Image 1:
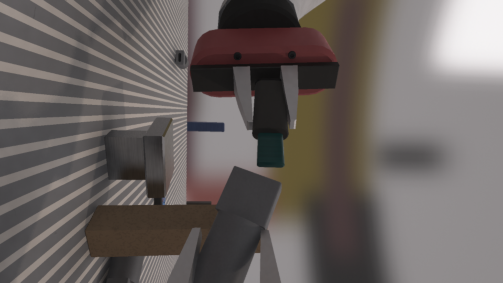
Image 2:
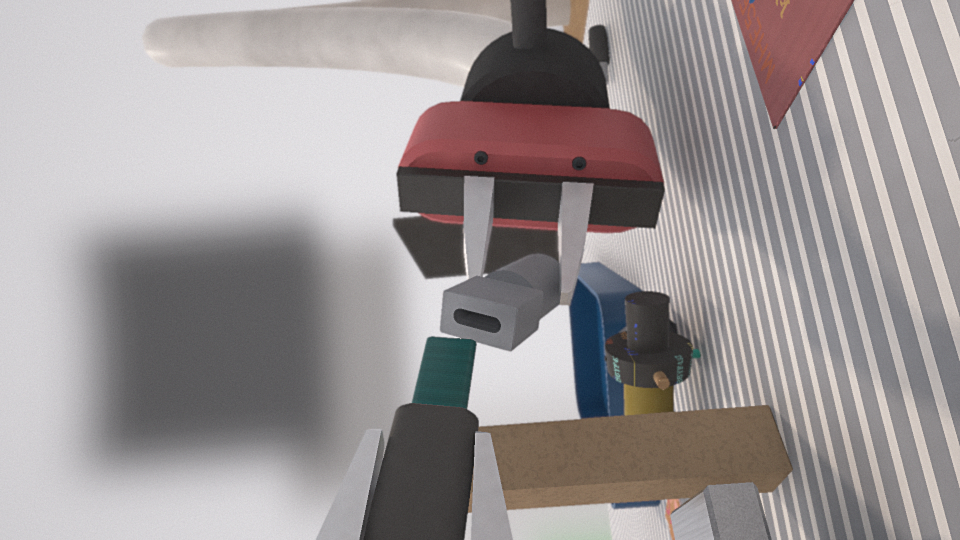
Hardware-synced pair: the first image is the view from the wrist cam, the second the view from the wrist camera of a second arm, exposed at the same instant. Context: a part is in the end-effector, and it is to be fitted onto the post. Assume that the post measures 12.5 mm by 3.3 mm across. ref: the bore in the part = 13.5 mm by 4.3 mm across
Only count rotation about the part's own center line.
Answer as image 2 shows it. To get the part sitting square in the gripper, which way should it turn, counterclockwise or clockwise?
counterclockwise
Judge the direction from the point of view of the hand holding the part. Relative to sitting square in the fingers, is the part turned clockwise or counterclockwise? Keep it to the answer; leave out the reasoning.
counterclockwise
